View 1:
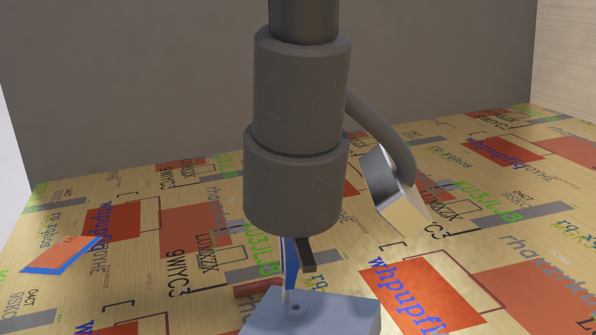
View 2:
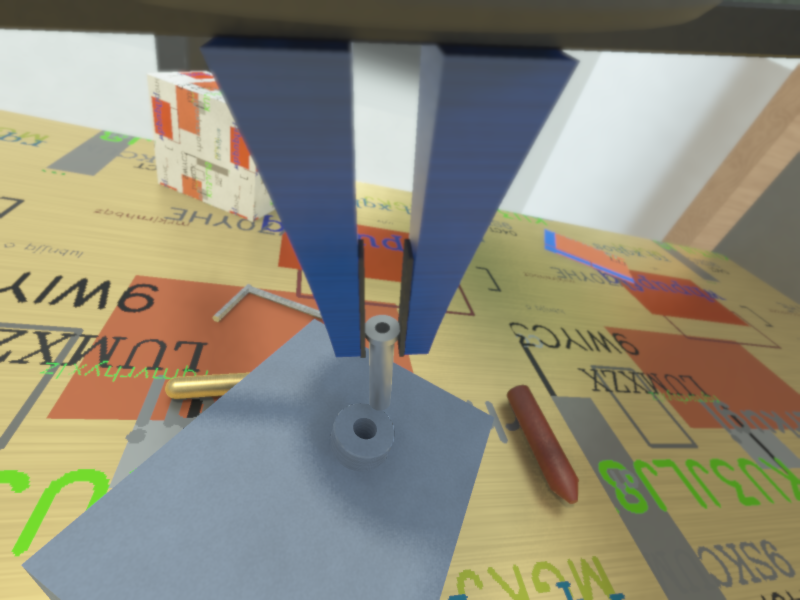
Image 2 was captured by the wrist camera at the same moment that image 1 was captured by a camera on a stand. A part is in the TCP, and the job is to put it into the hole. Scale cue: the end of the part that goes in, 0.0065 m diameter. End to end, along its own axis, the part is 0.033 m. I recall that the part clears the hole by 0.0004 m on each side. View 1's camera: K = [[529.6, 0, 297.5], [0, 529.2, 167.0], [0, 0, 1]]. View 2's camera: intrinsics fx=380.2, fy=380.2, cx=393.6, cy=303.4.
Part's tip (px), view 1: (285, 302)
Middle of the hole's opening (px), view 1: (295, 307)
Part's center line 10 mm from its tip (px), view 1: (286, 293)
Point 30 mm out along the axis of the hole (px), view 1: (292, 276)
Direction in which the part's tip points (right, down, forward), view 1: [-0.06, 0.84, 0.54]
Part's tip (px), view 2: (379, 401)
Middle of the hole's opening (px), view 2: (365, 428)
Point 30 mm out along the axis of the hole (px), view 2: (391, 357)
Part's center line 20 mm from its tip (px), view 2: (381, 360)
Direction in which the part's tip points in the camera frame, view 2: [-0.04, 0.72, 0.69]
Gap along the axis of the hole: 3.6 mm
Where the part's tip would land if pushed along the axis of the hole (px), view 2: (377, 408)
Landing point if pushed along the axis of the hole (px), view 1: (286, 306)

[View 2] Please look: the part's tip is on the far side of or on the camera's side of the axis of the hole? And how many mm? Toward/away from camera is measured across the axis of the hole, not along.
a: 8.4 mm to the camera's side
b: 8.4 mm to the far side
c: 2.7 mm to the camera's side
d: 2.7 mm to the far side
b

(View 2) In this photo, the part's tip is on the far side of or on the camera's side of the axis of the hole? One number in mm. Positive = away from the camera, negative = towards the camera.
8.4

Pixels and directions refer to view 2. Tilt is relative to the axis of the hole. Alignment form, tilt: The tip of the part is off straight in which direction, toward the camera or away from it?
The tip is off straight by 9.9° away from the camera.

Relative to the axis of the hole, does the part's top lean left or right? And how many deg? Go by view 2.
10.2 degrees left

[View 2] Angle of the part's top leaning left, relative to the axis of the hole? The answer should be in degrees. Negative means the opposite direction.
10.2

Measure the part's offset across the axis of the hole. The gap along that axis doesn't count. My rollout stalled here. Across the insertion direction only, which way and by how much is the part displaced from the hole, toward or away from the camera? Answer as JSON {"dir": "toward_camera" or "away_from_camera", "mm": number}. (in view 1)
{"dir": "away_from_camera", "mm": 3.2}

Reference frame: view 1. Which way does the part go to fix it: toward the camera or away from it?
Toward the camera, 3.2 mm.
